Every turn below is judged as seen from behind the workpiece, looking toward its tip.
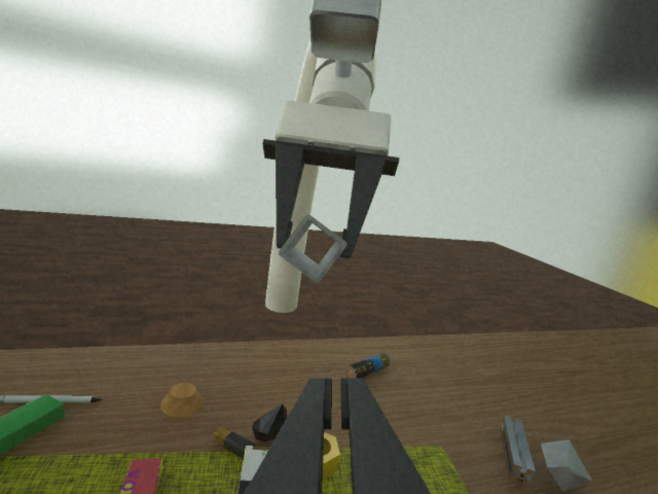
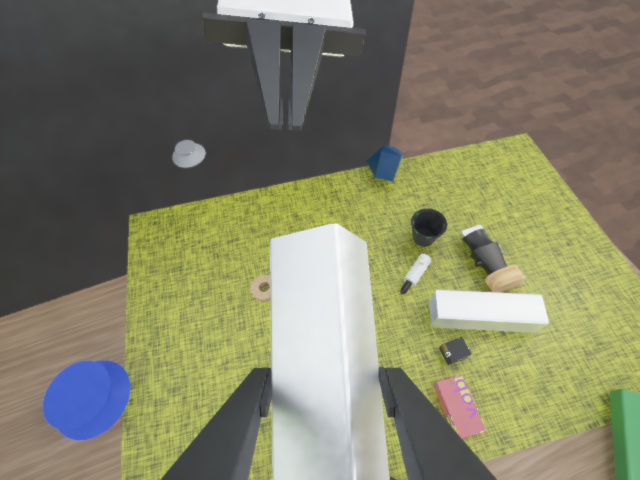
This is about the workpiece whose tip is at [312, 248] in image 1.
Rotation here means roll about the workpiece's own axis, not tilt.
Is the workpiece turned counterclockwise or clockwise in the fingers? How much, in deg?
Counterclockwise, 29 deg

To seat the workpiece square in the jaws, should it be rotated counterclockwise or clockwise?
Clockwise
